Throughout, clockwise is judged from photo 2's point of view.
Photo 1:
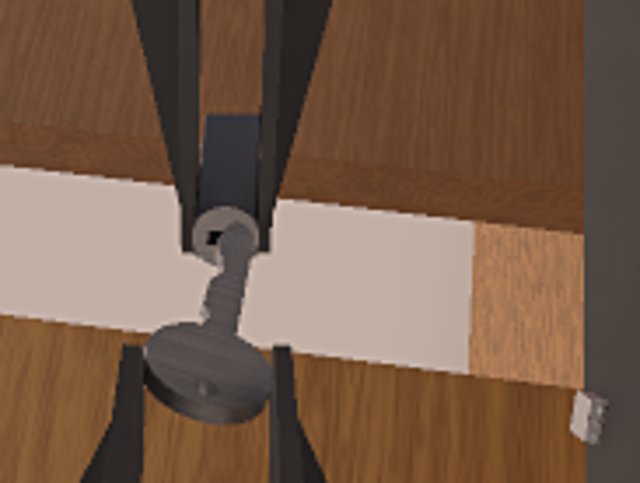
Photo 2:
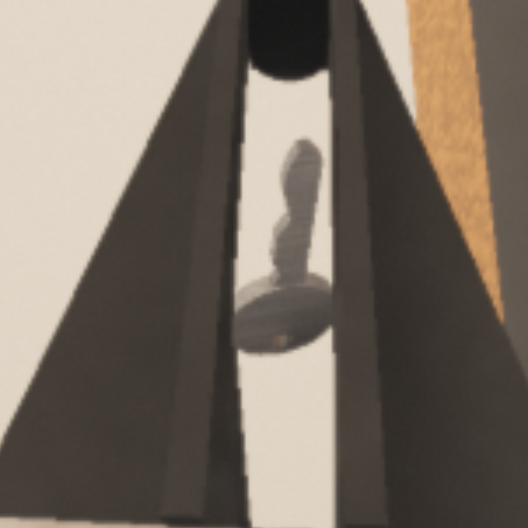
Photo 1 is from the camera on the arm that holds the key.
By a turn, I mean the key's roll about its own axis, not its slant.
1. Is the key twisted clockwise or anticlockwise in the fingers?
anticlockwise
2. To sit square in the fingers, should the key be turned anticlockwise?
no
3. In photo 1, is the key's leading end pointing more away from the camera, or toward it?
away
